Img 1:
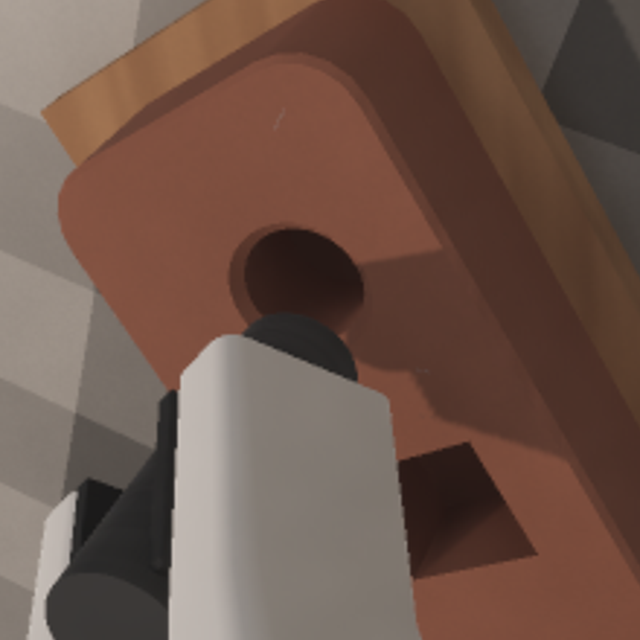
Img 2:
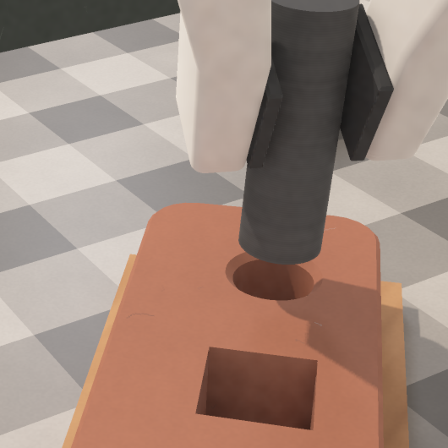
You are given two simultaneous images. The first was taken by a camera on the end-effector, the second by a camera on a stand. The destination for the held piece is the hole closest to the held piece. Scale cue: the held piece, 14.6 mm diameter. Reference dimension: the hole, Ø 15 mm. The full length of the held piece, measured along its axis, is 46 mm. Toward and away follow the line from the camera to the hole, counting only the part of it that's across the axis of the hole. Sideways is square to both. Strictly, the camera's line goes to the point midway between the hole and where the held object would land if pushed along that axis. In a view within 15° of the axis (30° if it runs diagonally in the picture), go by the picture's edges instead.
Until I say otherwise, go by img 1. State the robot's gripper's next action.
Swing the held piece's back end 3° away from the camera, pivoting on its tip. Move the held piece 4.8 mm left and 1.8 mm toward the camera. Then slide it straight in.
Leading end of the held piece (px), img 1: (295, 369)
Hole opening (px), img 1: (298, 291)
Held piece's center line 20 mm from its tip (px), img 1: (228, 470)
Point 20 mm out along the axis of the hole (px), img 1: (230, 385)
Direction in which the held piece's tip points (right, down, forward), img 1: [0.44, -0.57, 0.70]
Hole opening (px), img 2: (273, 273)
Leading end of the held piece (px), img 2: (279, 243)
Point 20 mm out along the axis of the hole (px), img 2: (281, 179)
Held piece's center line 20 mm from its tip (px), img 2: (292, 142)
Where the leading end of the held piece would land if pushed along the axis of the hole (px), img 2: (275, 288)
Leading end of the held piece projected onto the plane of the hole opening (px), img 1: (325, 324)
